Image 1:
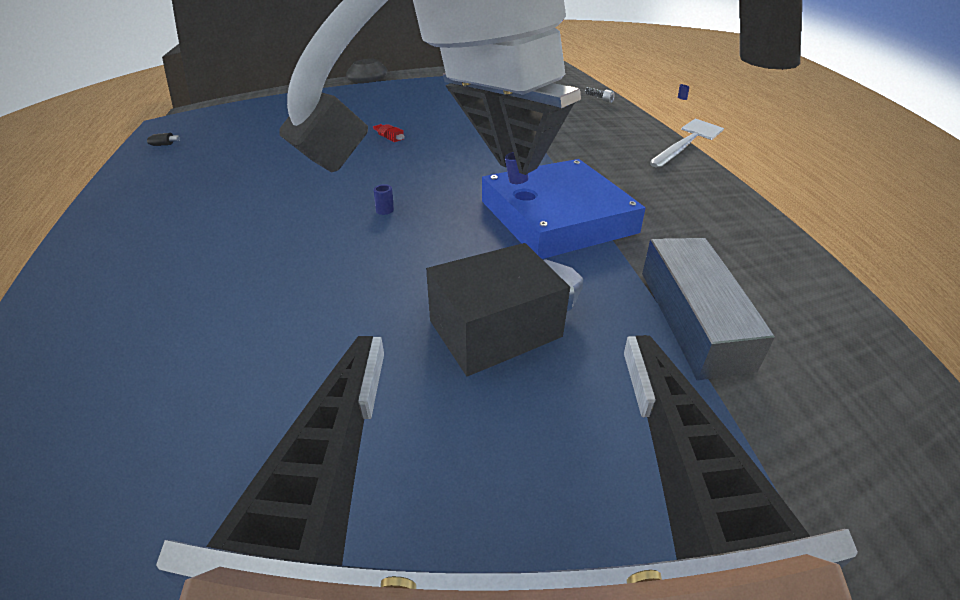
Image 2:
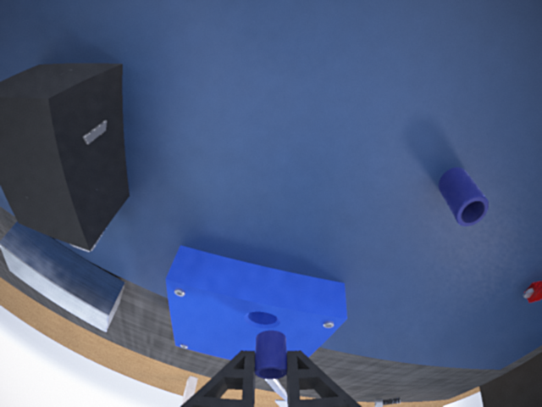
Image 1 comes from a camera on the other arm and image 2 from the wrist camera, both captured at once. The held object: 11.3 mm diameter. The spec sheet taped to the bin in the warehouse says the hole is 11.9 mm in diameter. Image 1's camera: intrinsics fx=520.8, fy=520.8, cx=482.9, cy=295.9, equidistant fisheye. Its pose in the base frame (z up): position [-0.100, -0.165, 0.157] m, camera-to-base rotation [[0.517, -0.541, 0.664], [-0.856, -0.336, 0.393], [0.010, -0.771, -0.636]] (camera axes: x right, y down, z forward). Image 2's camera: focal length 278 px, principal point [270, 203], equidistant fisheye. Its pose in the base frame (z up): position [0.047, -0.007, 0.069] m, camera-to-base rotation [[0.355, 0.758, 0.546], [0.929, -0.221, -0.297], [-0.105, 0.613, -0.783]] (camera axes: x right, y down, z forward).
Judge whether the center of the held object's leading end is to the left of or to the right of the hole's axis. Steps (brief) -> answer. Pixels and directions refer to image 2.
Leading end at [270, 338], hole at [262, 320]
Gap along the axis ≈ 8.3 mm
Pushed straight in, it lands at [273, 319]
Its miss has a component of 10.9 px to the right
Scale that way ≈ 2.54 px/mm
Offset = 10.9 / 2.54 = 4.3 mm
Answer: right
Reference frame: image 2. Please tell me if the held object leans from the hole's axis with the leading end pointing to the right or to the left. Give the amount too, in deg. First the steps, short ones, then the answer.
Leading end at [270, 338]
10 mm back along its center line: [270, 361]
If it were straight, that would be at [268, 362]
The difference has a component of 2.6 px to the right
At about 2.82 px/mm, that's 2.6 / 2.82 = 0.9 mm
Its back end leans asin(0.9 / 10) = 5° that way, so its leading end points to the left
Answer: left, 5 degrees
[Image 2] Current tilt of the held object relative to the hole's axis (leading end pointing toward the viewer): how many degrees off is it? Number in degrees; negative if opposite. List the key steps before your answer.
Leading end at [270, 338]
10 mm back along its center line: [270, 361]
If it were straight, that would be at [268, 362]
The difference has a component of 1.5 px toward the viewer
At about 0.88 px/mm, that's 1.5 / 0.88 = 1.7 mm
Its back end leans asin(1.7 / 10) = 10° that way, so its leading end points away from the viewer
Answer: -10
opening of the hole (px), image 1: [525, 194]
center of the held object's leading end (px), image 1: [518, 179]
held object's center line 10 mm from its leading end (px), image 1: [516, 163]
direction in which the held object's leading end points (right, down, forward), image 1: [0.18, 0.75, 0.64]
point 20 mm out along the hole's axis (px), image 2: [255, 367]
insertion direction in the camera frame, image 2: [0.10, -0.61, 0.78]
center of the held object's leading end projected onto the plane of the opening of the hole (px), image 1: [518, 192]
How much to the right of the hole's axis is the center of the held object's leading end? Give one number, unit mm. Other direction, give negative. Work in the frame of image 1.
-4.1
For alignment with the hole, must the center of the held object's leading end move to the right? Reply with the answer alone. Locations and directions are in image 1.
yes
